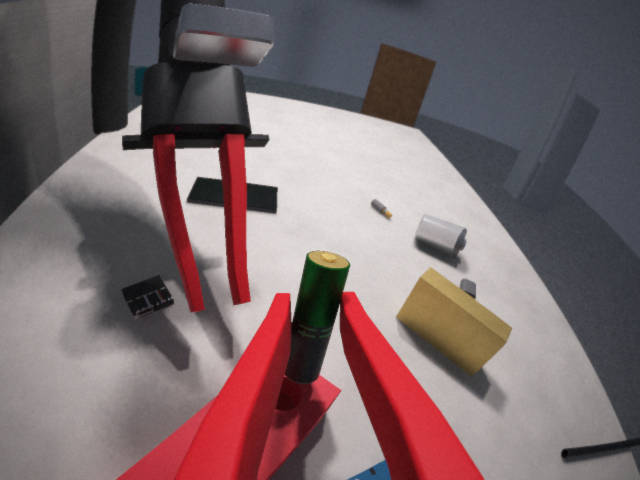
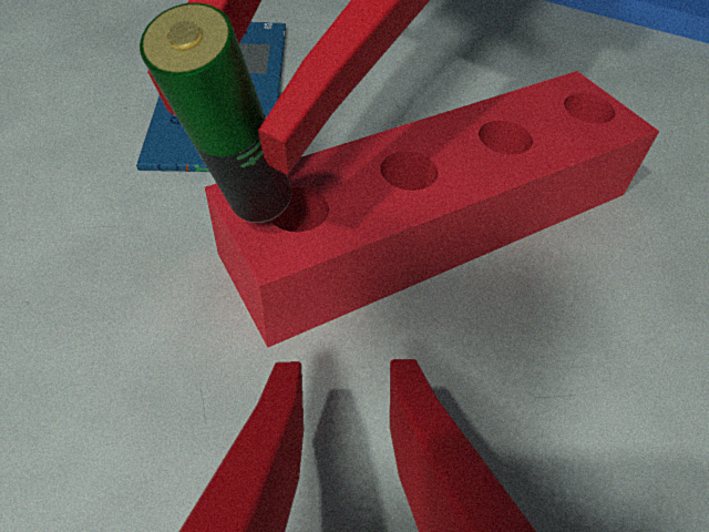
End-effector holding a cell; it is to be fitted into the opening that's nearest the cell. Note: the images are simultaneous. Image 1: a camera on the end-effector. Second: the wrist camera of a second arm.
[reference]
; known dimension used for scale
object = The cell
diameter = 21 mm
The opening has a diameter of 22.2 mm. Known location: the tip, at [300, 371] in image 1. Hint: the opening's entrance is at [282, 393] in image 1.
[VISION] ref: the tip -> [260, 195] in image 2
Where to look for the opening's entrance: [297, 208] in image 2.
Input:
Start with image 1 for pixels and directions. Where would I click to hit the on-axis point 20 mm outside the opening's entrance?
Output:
[288, 378]
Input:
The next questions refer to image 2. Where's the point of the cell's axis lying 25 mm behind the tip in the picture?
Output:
[240, 152]
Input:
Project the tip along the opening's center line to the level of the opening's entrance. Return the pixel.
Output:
[263, 218]
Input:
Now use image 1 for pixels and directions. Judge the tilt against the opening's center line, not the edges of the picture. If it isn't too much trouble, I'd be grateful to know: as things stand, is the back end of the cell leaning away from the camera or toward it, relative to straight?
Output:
Away
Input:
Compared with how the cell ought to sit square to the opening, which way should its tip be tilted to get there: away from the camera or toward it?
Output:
Away from the camera
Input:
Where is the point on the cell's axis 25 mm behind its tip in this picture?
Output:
[309, 337]
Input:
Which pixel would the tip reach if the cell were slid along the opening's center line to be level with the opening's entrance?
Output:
[297, 380]
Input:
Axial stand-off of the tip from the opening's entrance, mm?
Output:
11.3 mm
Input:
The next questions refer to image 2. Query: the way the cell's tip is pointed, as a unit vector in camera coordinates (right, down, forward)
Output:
[0.09, 0.38, 0.92]
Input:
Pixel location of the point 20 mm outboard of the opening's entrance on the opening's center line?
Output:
[296, 165]
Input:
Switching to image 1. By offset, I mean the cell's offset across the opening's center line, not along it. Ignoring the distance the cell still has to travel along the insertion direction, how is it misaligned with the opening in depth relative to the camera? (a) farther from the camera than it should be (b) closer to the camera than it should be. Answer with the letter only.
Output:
a
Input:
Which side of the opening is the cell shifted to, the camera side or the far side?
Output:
The far side, 11.7 mm.
